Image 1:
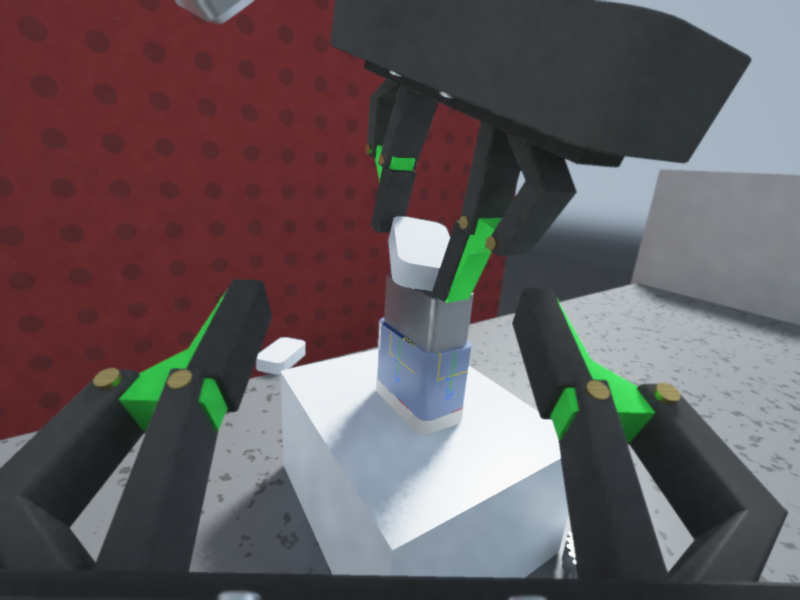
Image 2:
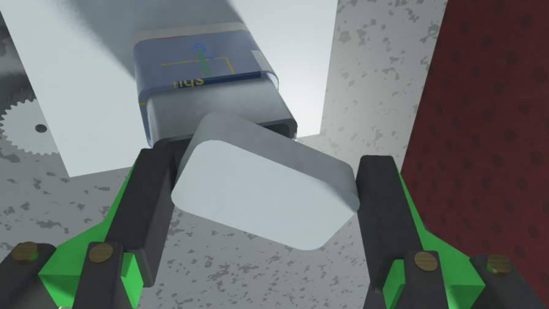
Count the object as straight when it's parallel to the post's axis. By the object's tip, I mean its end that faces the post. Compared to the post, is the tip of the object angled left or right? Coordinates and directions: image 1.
Left.
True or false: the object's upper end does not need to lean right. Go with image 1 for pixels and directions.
true
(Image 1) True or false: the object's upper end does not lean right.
false
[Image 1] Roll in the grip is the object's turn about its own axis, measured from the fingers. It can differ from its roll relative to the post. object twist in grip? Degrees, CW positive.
+26°
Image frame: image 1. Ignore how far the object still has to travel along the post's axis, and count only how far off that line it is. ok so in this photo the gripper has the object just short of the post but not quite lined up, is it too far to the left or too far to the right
too far to the left
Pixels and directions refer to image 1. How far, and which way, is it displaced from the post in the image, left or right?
5.3 mm left
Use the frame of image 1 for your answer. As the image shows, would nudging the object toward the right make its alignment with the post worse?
No
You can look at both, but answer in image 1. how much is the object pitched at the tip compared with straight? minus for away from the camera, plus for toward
-15°
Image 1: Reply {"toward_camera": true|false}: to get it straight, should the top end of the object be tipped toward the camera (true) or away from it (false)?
{"toward_camera": false}
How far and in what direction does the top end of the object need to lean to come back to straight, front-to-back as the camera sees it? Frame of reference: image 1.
15° away from the camera
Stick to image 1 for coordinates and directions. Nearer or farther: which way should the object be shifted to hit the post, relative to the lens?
Nearer
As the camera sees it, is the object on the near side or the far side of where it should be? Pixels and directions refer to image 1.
the far side
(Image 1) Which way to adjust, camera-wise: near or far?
Near.
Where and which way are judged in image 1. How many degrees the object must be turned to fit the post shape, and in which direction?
26° counterclockwise
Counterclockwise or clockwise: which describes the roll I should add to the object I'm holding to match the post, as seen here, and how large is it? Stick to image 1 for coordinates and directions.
Counterclockwise, 26°.
